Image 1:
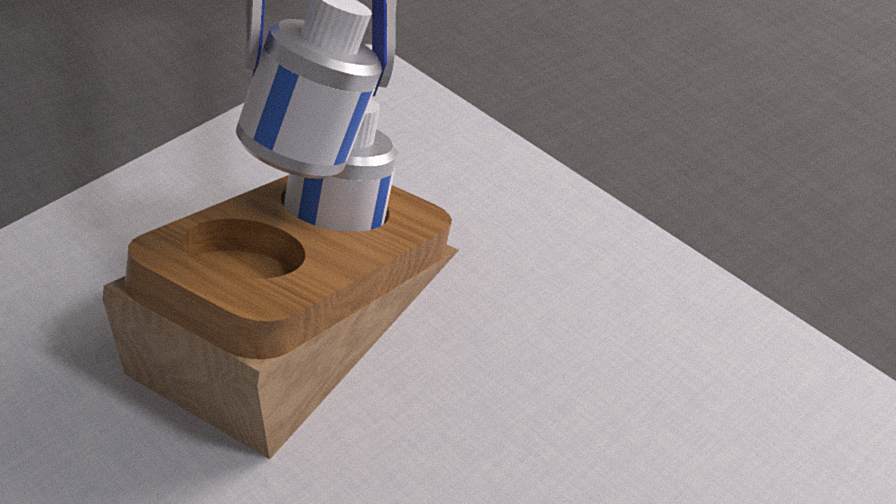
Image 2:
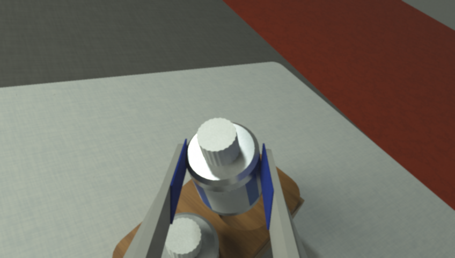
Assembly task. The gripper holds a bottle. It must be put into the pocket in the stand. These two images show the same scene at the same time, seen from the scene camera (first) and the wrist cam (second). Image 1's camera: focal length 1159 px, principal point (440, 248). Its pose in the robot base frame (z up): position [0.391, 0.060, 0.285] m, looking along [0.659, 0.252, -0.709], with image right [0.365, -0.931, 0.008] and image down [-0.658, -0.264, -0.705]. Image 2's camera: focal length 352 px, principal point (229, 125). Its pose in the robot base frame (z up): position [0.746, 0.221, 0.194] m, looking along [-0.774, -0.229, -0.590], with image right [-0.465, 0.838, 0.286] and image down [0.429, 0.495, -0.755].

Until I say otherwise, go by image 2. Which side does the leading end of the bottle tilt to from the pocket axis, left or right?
right
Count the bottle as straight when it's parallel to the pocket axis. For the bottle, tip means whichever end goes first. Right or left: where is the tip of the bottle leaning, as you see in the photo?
right
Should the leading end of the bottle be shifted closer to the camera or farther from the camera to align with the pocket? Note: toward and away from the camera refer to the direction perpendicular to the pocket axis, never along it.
farther
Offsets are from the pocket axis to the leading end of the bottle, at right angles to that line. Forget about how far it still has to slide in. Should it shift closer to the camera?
No
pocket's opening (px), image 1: (244, 247)
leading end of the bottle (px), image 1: (288, 153)
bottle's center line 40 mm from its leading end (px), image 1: (334, 28)
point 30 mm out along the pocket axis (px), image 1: (258, 156)
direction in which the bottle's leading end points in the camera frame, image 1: [-0.37, 0.84, 0.39]
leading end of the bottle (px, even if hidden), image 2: (231, 186)
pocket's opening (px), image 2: (244, 200)
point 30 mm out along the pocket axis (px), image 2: (249, 176)
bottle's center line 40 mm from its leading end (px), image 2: (219, 144)
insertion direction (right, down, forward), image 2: [-0.04, 0.59, 0.81]
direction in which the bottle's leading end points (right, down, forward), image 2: [0.13, 0.59, 0.80]
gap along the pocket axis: 29 mm
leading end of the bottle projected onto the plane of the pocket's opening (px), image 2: (229, 209)
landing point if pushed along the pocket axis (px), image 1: (274, 240)
